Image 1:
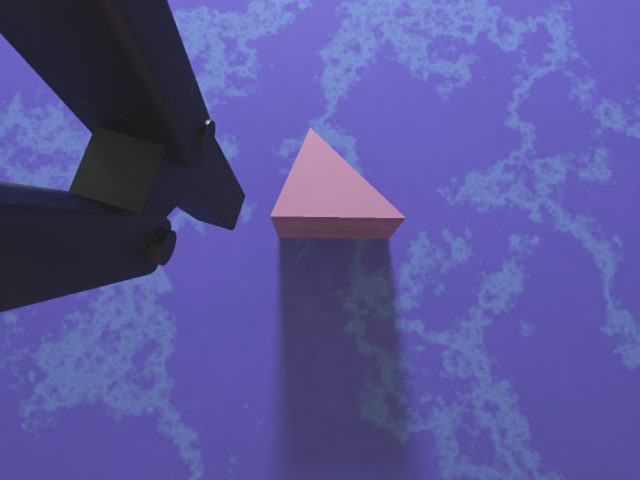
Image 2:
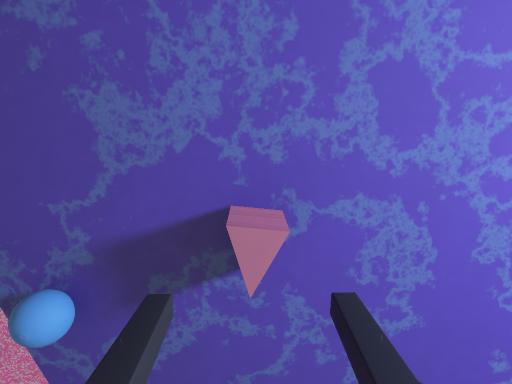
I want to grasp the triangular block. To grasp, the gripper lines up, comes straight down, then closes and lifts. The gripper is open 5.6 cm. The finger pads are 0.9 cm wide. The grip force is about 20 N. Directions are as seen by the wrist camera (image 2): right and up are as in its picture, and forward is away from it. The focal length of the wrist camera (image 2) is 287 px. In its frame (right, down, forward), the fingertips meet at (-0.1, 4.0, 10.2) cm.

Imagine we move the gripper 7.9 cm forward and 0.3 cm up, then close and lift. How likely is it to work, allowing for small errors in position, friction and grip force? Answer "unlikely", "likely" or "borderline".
borderline

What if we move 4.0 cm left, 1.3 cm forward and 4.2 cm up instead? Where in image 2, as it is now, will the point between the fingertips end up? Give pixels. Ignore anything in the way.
(151, 186)

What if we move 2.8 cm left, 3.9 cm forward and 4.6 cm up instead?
(196, 180)
